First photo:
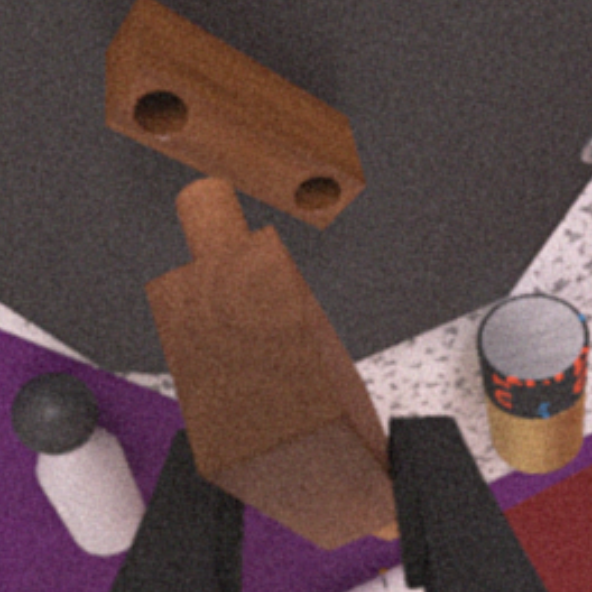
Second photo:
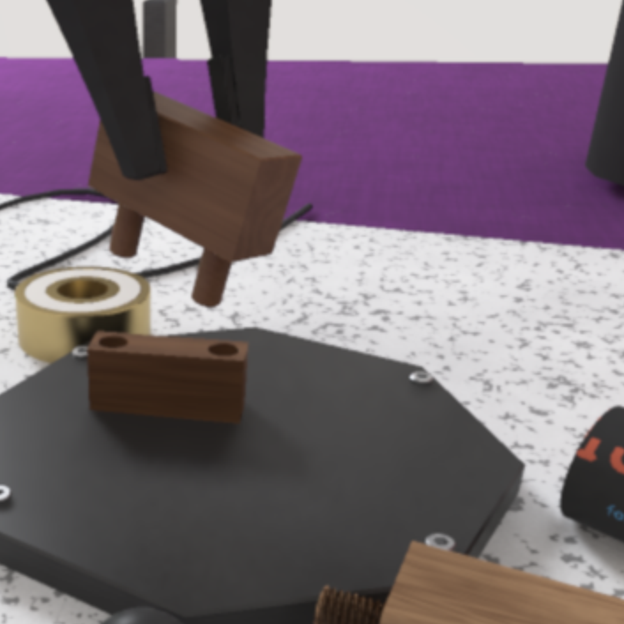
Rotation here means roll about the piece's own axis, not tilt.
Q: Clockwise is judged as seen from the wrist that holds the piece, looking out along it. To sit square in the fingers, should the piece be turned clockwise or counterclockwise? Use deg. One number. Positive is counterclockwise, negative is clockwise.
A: -14.8

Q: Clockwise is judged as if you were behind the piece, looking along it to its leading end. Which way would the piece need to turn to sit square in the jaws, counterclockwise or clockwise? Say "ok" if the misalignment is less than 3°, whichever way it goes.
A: clockwise

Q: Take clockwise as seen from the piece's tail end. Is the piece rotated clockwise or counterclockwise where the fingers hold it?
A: counterclockwise
